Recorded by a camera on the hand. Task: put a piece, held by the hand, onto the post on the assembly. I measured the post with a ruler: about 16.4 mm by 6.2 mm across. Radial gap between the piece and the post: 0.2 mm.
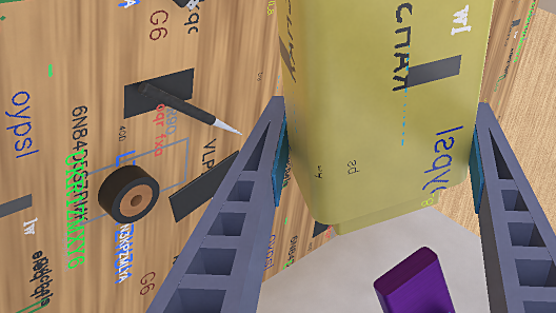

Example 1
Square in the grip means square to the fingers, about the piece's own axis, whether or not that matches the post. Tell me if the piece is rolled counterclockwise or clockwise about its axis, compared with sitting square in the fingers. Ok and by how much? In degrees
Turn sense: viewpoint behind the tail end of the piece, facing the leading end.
counterclockwise, 25°
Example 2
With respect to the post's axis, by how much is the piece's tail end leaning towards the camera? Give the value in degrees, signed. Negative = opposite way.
15
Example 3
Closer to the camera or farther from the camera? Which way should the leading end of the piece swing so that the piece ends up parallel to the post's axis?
closer
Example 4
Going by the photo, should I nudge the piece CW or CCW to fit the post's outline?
Nudge it 11° CCW.
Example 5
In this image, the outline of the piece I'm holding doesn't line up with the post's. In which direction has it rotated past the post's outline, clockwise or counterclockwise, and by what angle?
Clockwise, 11°.
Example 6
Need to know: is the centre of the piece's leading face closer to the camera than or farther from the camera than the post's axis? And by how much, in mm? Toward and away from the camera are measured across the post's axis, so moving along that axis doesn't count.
farther, 3.1 mm
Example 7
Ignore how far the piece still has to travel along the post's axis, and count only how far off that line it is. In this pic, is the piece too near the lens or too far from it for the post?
Too far
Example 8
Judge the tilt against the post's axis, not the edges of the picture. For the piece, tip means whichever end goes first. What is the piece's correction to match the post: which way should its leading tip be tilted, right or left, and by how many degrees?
Right, 14 degrees
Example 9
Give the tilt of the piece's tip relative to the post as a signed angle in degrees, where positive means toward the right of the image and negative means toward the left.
-14°
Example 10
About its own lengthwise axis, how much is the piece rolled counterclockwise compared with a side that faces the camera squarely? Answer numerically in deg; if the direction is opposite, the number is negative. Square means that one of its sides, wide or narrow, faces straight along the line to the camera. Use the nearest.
25
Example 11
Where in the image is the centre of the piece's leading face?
(377, 196)
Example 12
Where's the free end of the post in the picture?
(405, 270)
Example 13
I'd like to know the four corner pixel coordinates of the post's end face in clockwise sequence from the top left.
(370, 283), (424, 244), (440, 256), (384, 298)
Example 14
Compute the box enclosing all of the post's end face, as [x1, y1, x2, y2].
[370, 244, 440, 298]
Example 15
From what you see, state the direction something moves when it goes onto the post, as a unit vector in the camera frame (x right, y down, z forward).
[0.28, 0.87, 0.41]
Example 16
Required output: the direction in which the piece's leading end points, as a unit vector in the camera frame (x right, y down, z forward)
[-0.01, 0.81, 0.59]
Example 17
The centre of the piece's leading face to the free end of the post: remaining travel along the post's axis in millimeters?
20.3 mm
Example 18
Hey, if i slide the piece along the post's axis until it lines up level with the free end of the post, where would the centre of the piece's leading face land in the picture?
(400, 262)
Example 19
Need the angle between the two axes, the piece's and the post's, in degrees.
20°
